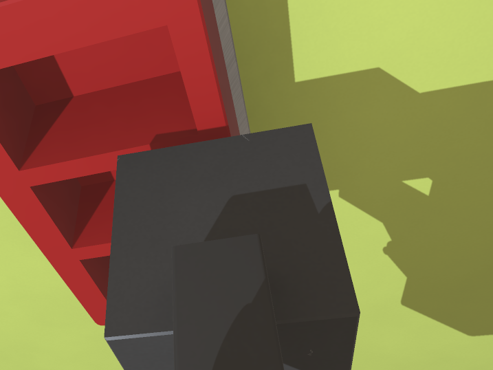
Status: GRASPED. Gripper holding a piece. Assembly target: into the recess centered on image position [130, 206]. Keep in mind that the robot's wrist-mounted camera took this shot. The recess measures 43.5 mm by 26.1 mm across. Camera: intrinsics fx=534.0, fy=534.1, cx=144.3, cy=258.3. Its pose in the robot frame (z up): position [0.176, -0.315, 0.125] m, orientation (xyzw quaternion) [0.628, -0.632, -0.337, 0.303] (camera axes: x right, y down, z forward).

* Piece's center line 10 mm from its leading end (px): [220, 211]
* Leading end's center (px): [217, 176]
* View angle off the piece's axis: 44.7 deg
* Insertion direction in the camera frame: [0.04, -0.81, 0.59]
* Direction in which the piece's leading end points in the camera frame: [0.02, -0.80, 0.60]

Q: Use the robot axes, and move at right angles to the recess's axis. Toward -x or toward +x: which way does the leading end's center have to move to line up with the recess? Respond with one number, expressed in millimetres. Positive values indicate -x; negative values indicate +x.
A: 20

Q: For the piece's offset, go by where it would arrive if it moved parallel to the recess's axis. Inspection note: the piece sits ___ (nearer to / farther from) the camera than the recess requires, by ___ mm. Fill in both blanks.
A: Nearer to, 20 mm

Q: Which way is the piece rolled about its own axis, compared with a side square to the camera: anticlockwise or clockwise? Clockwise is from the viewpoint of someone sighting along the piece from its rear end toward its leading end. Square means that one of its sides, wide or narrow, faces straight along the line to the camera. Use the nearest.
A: Anticlockwise

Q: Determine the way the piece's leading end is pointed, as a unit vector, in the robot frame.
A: [-0.01, 0.02, -1.00]

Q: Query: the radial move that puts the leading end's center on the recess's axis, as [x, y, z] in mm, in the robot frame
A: [-19.8, 20.1, 0.0]

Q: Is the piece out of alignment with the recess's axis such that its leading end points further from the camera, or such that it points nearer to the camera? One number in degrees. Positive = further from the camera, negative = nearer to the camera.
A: 0.7

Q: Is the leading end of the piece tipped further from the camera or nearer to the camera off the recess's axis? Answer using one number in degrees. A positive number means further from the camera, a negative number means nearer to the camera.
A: 0.7
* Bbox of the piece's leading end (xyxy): [117, 121, 311, 220]
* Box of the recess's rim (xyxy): [29, 152, 224, 248]

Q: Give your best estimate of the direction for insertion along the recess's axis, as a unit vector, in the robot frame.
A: [0.00, 0.00, -1.00]
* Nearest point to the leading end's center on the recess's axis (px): [128, 233]
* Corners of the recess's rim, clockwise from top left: [29, 186], [203, 152], [224, 224], [71, 248]

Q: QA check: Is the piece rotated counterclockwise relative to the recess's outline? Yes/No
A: No

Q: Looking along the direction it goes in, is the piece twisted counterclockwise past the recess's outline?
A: No.
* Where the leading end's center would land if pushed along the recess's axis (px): [216, 147]
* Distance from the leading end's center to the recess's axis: 28 mm
